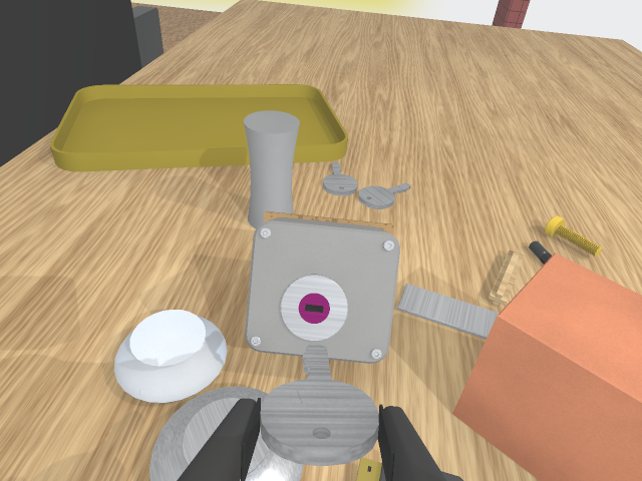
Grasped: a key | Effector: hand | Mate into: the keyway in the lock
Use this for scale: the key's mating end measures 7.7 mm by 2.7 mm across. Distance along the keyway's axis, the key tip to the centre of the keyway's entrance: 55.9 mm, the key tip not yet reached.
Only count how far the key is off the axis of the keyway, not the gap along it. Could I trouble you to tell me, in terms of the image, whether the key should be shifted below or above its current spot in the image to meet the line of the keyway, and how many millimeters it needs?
Below, 1.1 mm
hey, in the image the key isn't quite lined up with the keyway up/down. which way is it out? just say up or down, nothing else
up
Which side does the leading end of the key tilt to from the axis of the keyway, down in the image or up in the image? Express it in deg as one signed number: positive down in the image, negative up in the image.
-9
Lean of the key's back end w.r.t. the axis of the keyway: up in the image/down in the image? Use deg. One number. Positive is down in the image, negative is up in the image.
9
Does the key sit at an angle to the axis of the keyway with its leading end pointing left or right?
Left
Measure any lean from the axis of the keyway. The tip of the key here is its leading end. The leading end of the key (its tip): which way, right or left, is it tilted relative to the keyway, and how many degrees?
Left, 4°
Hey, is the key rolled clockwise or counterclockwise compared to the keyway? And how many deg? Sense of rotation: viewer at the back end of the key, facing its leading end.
Counterclockwise, 3 degrees
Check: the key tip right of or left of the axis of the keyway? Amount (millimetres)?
Right, 1.8 mm
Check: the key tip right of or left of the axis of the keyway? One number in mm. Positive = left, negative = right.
-1.8
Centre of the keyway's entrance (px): x=314, y=308
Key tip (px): x=313, y=347
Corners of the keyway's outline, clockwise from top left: x=305, y=304, x=323, y=305, x=322, y=312, x=304, y=310
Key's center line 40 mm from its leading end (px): x=320, y=428
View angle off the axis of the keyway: 14 degrees
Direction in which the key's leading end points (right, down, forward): [-0.05, -0.24, 0.97]
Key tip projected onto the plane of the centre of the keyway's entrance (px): x=318, y=306
